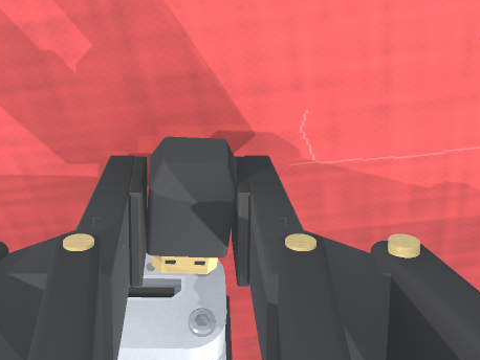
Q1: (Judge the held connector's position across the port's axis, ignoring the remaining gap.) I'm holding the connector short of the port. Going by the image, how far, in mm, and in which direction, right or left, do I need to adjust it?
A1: 8 mm, left

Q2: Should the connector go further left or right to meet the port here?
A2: left

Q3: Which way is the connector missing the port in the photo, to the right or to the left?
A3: It's missing it to the right.

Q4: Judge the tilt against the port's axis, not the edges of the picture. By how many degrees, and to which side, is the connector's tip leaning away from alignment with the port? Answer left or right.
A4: 2 degrees, left
